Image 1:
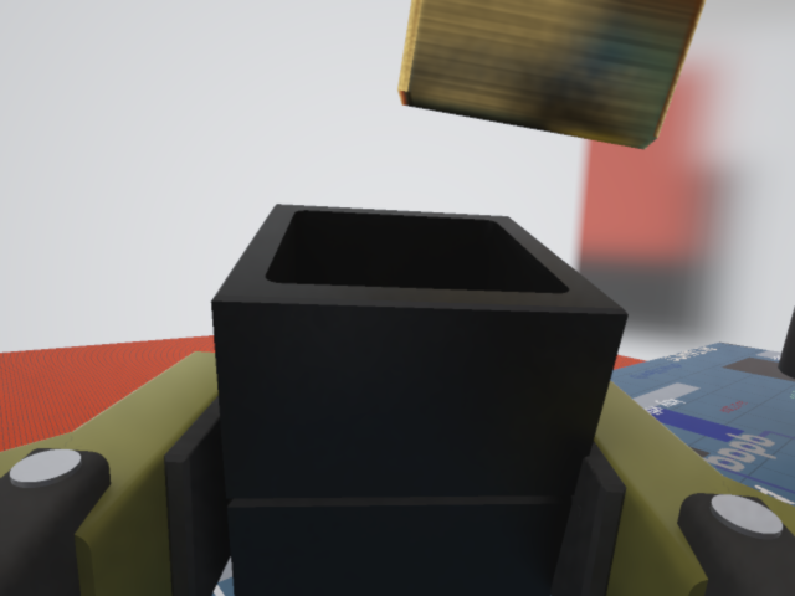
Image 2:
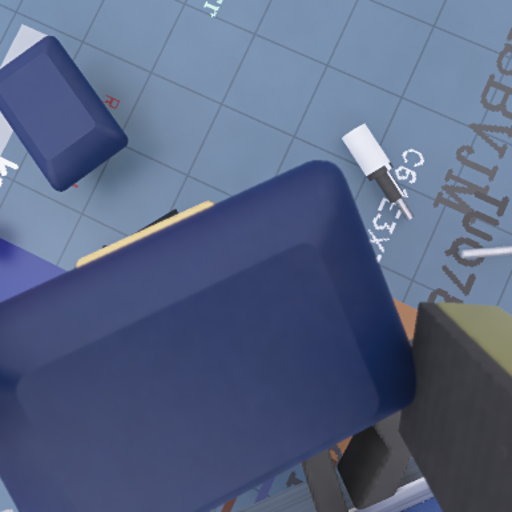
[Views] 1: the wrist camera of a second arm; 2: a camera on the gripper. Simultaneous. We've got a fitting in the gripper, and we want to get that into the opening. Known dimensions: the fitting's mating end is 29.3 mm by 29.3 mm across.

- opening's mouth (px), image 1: (407, 243)
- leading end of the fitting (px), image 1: (505, 123)
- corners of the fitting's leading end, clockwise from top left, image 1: (401, 105), (407, 105), (575, 136), (649, 150)
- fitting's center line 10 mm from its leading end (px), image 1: (525, 42)
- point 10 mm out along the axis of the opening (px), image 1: (414, 157)
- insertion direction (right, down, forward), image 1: [-0.07, 0.92, 0.38]
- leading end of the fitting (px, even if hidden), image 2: (174, 295)
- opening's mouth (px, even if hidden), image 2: (151, 350)
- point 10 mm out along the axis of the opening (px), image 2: (149, 371)
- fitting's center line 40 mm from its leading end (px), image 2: (204, 385)
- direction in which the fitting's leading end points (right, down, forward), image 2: [-0.16, -0.09, 0.98]
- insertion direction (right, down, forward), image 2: [-0.08, -0.14, 0.99]
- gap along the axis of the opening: 13.8 mm
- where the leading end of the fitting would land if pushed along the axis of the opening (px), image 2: (173, 274)
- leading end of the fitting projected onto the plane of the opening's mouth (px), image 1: (490, 223)
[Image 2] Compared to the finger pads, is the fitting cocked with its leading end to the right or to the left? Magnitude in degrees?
left, 9°
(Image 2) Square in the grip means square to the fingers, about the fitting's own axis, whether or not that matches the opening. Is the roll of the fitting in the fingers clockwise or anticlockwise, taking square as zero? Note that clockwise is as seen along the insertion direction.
anticlockwise
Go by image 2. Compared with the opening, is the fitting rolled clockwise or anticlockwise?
clockwise
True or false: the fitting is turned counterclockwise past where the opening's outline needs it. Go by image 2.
False
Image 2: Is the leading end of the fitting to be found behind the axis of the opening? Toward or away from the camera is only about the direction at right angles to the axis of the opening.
no
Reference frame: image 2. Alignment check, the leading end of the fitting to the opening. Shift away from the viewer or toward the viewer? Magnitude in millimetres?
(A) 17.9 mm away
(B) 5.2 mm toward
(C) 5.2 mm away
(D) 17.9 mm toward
A
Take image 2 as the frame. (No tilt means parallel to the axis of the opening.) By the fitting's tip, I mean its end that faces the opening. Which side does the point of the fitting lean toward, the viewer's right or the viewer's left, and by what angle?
The viewer's left, 5°
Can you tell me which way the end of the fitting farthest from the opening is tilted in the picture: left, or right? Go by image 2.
Right
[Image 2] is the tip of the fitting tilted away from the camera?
yes
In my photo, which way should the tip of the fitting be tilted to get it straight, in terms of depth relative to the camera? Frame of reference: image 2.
Toward the camera
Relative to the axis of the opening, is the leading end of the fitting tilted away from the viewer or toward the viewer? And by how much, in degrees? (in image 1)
toward, 1°
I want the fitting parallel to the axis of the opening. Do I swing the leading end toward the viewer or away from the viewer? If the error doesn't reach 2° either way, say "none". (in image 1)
none
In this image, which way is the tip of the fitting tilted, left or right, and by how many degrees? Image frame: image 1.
Left, 5 degrees
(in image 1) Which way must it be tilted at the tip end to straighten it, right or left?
right
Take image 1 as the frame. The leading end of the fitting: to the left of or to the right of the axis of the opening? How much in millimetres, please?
right, 10.6 mm
